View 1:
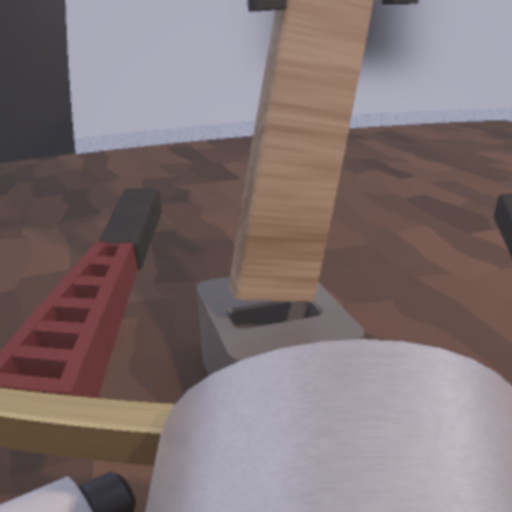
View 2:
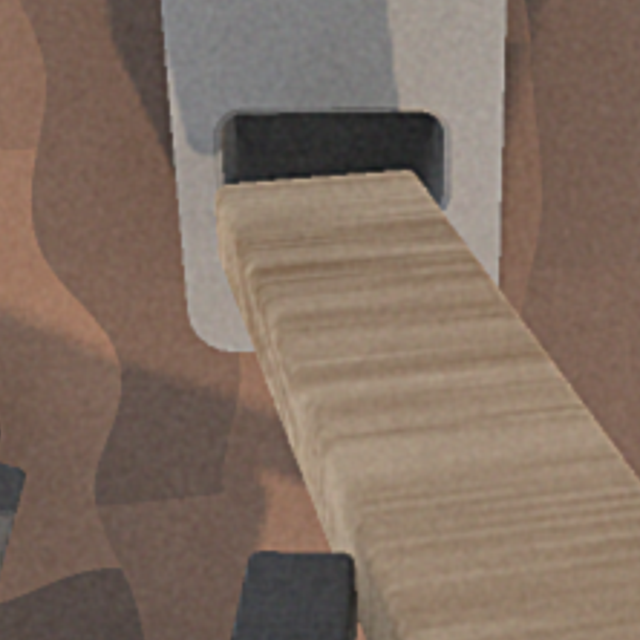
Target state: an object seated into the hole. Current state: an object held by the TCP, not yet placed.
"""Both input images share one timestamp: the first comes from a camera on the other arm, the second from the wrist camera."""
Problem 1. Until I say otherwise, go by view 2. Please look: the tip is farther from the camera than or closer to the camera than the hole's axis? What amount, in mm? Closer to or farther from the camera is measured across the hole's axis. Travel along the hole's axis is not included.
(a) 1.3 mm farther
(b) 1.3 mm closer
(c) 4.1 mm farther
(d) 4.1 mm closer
c
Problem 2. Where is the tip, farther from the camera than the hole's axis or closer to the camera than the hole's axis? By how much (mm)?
Farther, 4.1 mm
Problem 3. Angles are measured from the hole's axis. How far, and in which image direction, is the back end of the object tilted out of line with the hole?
11° to the right
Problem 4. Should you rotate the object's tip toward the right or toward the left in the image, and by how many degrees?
Toward the right, 11°
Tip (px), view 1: (271, 293)
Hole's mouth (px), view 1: (274, 311)
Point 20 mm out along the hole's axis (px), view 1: (273, 258)
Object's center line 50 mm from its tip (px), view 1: (298, 144)
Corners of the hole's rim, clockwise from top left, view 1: (226, 309), (308, 296), (323, 313), (236, 328)
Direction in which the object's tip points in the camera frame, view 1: [-0.18, 0.95, 0.26]
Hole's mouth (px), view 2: (333, 166)
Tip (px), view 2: (318, 218)
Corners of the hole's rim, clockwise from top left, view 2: (218, 116), (444, 113), (444, 215), (225, 219)
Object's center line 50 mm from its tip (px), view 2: (402, 371)
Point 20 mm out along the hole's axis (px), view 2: (333, 216)
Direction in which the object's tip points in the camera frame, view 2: [-0.24, -0.55, 0.80]
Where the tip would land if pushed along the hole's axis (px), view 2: (319, 195)
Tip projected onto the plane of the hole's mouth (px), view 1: (272, 318)
